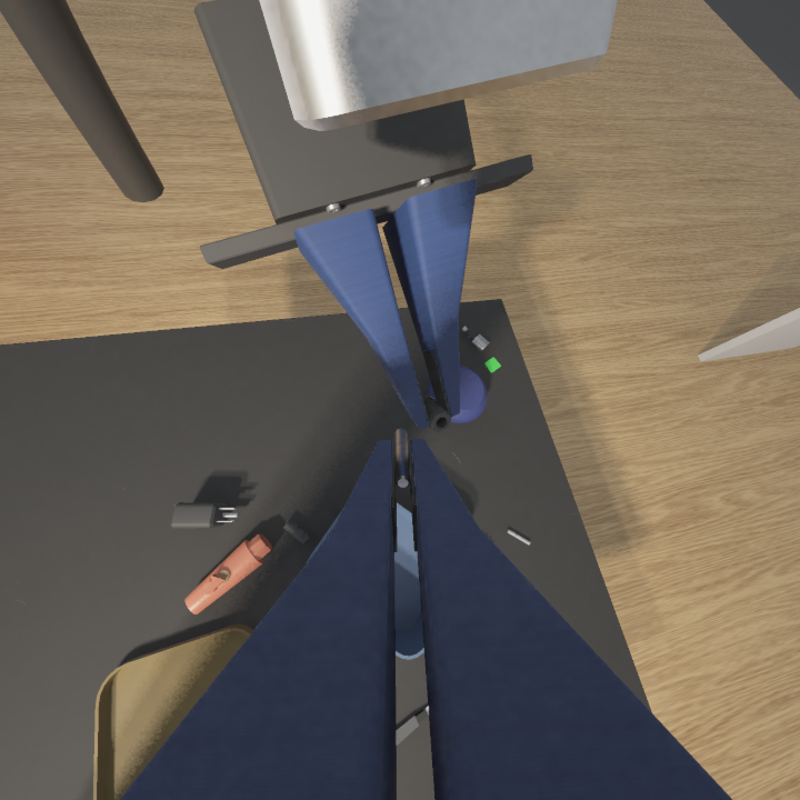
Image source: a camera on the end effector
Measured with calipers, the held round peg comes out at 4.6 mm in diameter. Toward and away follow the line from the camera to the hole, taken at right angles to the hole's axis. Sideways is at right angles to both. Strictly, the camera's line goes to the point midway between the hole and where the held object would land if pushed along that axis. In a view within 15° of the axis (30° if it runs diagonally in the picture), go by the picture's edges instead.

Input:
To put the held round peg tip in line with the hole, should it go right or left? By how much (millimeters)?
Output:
Right, 16 mm
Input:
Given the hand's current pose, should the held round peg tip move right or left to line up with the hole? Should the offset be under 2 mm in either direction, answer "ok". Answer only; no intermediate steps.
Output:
Right
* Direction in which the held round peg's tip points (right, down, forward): [-0.01, -0.41, 0.91]
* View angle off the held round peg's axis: 31 deg
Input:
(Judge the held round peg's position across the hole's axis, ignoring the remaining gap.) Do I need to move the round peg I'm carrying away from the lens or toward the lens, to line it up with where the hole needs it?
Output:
I need to move it away from the lens.
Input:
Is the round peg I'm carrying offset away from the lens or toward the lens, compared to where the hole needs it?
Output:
It's offset toward the lens.
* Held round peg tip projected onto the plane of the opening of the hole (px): (392, 418)
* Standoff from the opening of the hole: 12 mm
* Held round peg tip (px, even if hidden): (400, 432)
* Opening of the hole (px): (441, 422)
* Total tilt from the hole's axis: 15 deg
